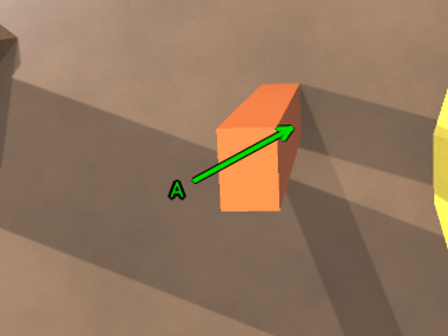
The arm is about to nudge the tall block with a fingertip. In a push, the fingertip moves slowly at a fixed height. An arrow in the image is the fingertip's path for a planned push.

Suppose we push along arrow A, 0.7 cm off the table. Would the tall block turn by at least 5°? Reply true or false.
true
